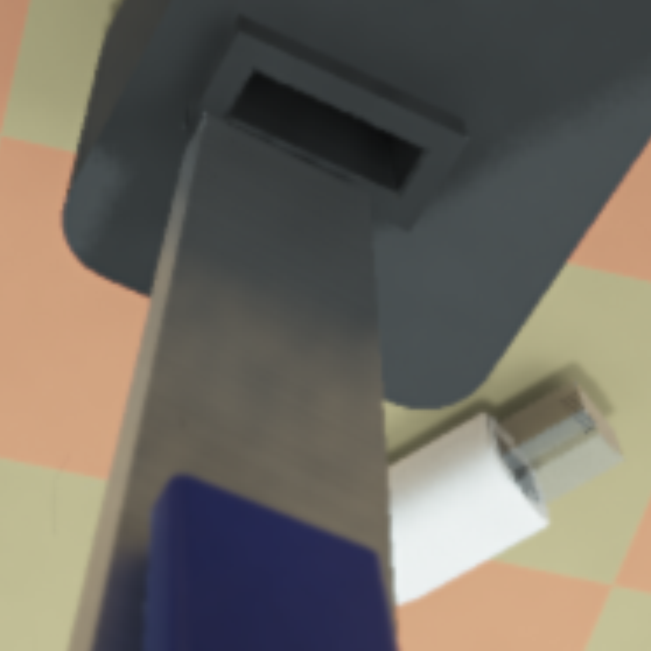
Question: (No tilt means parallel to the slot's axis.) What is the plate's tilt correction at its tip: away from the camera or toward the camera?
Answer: The tip needs 5° toward the camera.

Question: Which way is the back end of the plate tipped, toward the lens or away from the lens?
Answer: Toward the lens

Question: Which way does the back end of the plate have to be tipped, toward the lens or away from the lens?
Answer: Away from the lens

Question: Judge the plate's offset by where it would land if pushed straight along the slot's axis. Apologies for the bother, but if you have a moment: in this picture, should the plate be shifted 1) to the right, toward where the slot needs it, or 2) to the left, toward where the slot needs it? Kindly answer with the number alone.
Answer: 1

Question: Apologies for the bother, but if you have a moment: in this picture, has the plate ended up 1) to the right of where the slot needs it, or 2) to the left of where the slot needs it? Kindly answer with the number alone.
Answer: 2

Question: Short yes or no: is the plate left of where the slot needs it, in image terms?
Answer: Yes

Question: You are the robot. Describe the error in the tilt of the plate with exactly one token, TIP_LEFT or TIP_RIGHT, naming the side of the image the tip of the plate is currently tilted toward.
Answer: TIP_RIGHT

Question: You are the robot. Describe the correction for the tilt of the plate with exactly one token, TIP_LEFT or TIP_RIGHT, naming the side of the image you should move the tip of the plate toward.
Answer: TIP_LEFT

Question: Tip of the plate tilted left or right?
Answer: Right

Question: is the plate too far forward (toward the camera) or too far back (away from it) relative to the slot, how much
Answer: too far back, 3 mm

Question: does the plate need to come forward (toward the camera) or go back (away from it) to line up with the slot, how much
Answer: forward, 3 mm
